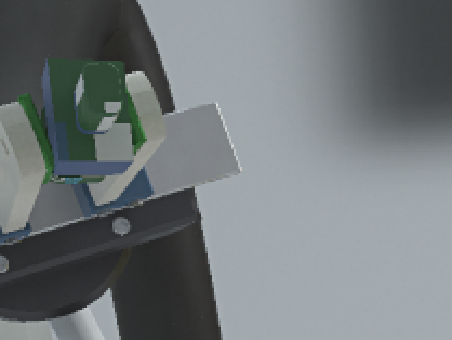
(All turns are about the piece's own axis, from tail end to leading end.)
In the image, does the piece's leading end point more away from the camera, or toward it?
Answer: Toward
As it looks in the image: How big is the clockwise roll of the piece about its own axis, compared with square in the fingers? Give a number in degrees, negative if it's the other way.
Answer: 16
